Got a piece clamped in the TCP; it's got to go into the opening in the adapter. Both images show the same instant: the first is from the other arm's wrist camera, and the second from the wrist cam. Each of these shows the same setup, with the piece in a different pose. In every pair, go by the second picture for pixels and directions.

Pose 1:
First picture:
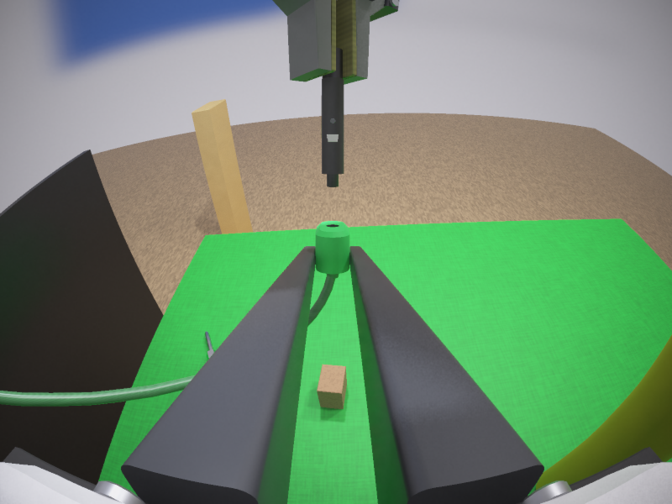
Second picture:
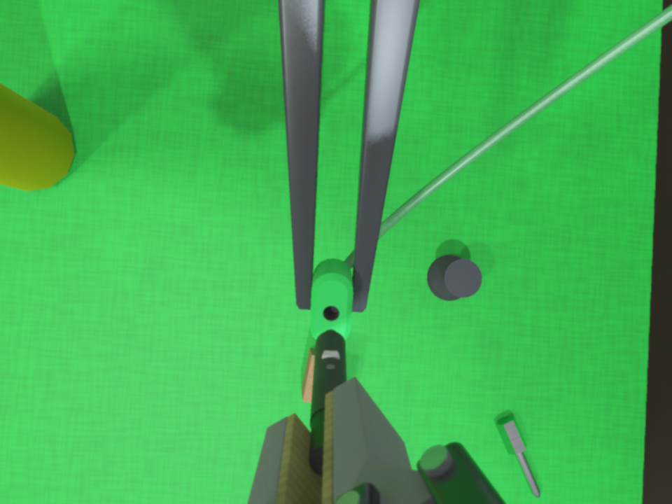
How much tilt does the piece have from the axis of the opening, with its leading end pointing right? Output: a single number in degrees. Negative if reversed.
0
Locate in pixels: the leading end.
x=330, y=335
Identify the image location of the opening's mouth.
x=331, y=313

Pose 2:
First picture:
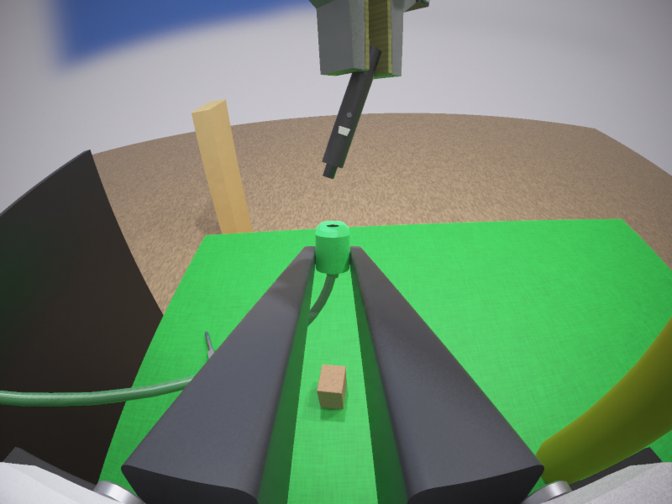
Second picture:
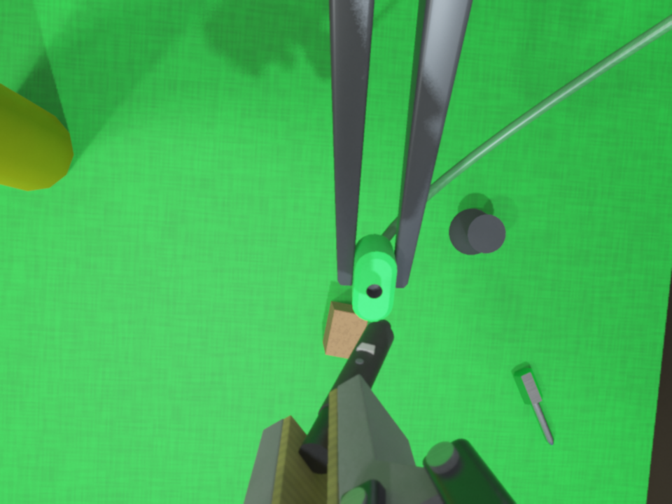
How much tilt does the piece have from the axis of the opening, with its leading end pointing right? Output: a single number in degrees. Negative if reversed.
18
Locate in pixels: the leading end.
x=383, y=325
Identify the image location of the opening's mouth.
x=374, y=291

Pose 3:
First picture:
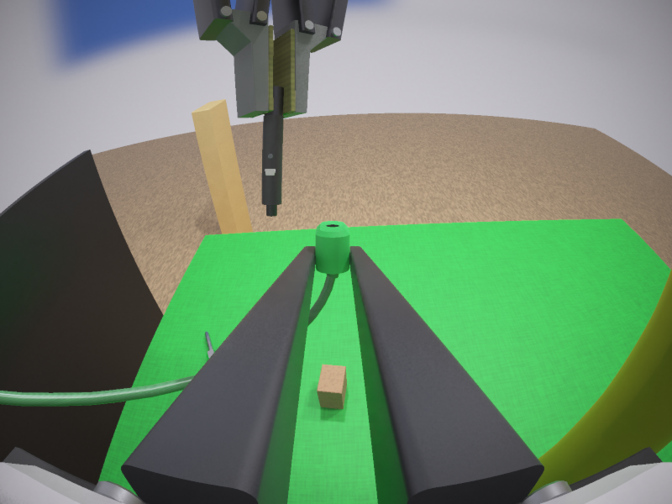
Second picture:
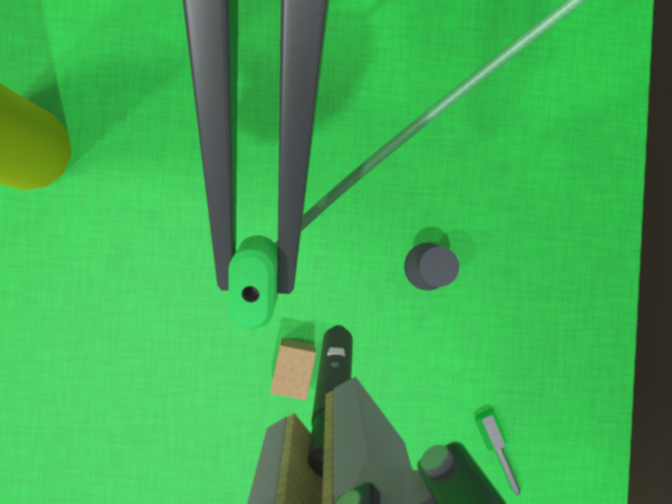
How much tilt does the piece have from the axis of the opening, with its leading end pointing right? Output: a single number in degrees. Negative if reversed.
2
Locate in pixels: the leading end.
x=338, y=331
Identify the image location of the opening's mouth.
x=250, y=294

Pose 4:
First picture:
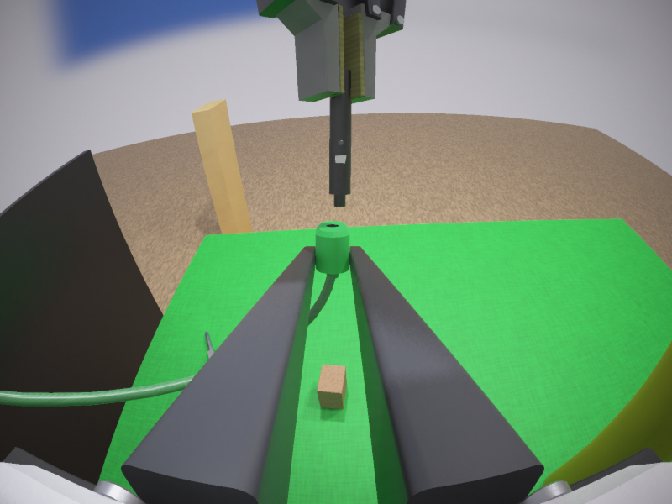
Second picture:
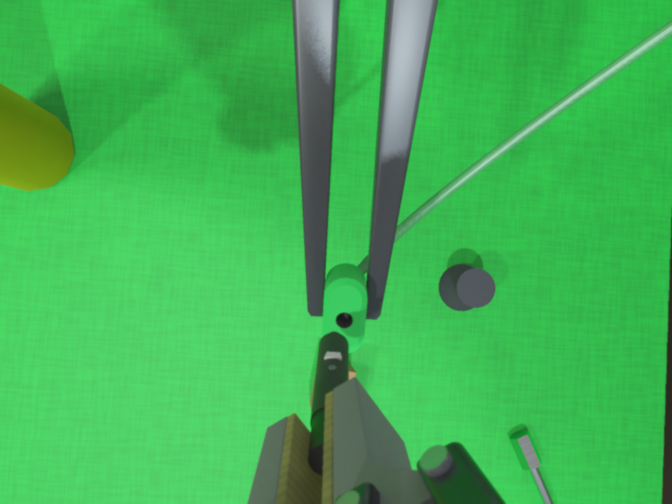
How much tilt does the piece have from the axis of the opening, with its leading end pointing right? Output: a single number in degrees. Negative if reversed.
1
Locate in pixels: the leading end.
x=334, y=338
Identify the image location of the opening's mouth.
x=344, y=320

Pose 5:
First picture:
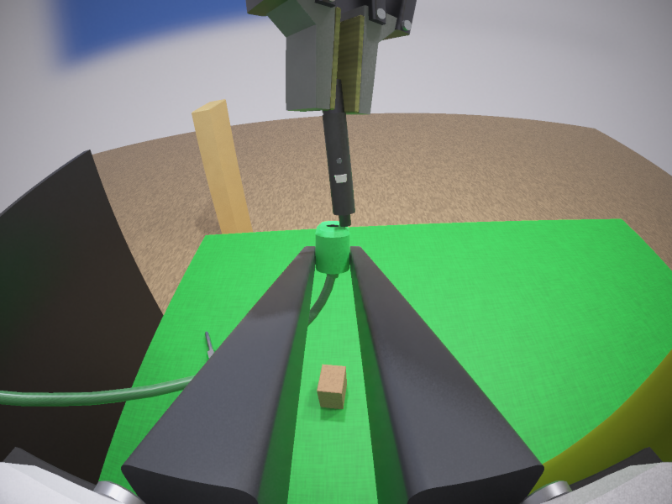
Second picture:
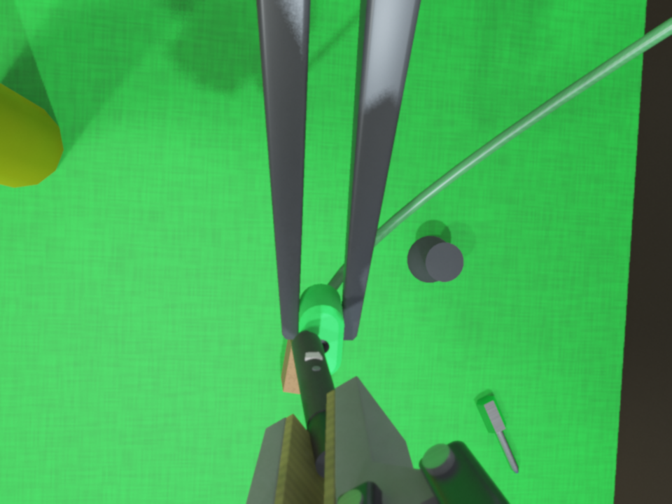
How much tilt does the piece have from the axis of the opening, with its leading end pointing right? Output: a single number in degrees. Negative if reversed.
-6
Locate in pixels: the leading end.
x=304, y=336
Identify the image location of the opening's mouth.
x=320, y=347
